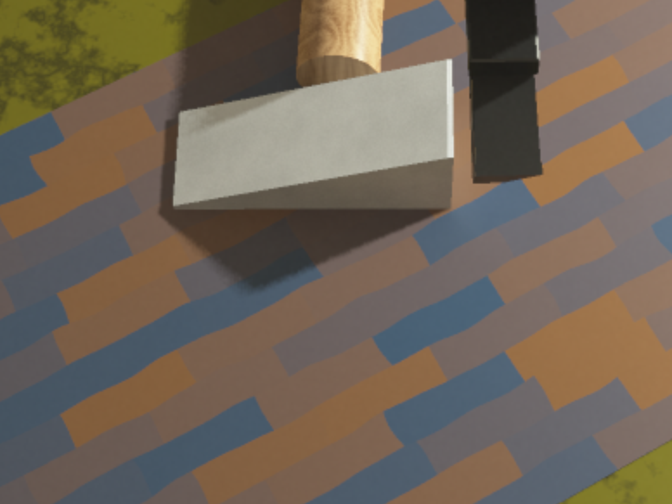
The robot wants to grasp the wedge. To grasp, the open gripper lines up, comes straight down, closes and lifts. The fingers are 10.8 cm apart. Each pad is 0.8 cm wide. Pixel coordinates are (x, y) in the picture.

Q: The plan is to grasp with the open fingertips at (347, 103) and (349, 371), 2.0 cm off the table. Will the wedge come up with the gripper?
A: No
